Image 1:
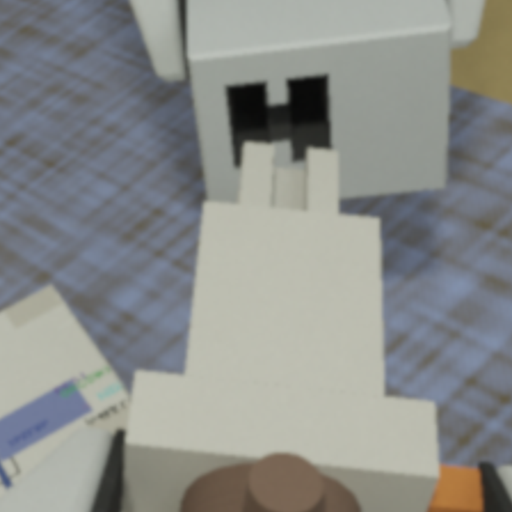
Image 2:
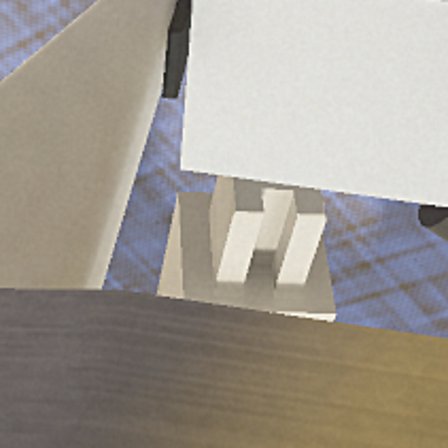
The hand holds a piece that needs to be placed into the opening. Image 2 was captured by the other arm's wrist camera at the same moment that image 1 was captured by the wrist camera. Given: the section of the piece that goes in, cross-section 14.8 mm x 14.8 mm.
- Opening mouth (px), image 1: [279, 122]
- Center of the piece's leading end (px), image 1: [285, 180]
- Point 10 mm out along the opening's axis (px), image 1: [282, 158]
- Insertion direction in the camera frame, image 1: [0.03, -0.72, 0.69]
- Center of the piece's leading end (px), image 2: [275, 176]
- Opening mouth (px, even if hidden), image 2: [284, 111]
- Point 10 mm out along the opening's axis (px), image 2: [277, 156]
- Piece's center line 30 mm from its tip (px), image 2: [244, 284]
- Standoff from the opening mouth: 15.2 mm
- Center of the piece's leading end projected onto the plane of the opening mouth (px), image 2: [285, 108]
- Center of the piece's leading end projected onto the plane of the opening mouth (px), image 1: [280, 125]

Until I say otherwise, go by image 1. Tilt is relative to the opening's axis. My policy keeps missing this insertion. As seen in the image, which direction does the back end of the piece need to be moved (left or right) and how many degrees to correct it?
Right, 5 degrees

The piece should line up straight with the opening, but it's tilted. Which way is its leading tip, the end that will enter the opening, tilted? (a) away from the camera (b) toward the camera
b

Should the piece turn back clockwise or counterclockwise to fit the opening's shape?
counterclockwise

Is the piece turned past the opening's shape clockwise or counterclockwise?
clockwise

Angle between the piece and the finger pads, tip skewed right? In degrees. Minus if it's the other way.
0

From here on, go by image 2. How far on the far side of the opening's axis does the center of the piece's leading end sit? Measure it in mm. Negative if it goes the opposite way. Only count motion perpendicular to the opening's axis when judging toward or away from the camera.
+0.6
